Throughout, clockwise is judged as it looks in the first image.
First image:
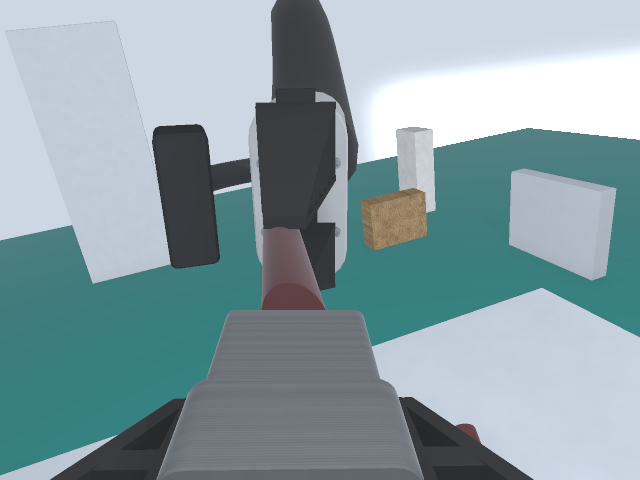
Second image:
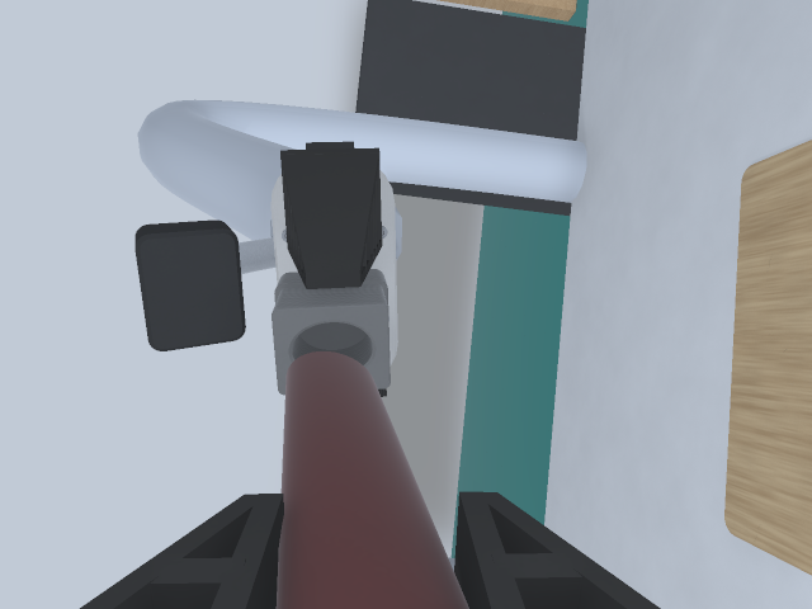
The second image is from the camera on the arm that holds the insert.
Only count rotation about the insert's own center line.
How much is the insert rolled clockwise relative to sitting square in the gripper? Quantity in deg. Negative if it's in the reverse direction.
-22
